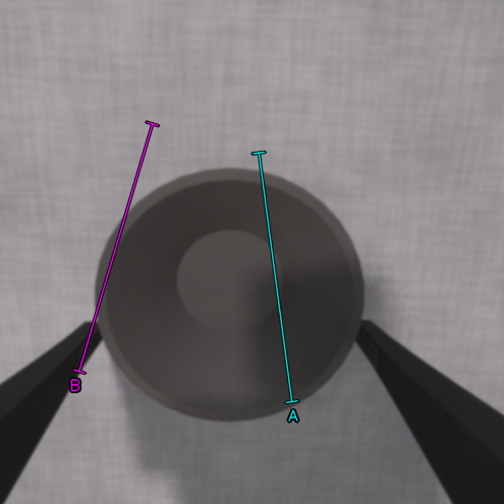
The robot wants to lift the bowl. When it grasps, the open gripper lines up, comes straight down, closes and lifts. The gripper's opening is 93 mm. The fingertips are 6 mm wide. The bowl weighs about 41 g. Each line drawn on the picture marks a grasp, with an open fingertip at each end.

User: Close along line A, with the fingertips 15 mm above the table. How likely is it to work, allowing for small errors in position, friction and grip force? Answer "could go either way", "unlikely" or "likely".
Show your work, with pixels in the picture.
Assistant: Open fingertips: (258, 152) and (291, 401)
Way in: clear.
The fingers overlap it by 11 mm from their tips.
Width at the pads: 80 mm
Once gripped, the pads press on it about 20° from head-on.
Weight: about 41 g
Center of mass: (230, 289), 17 mm horizontally from the middle of where it's gripped
The pads can hold that.
Answer: likely
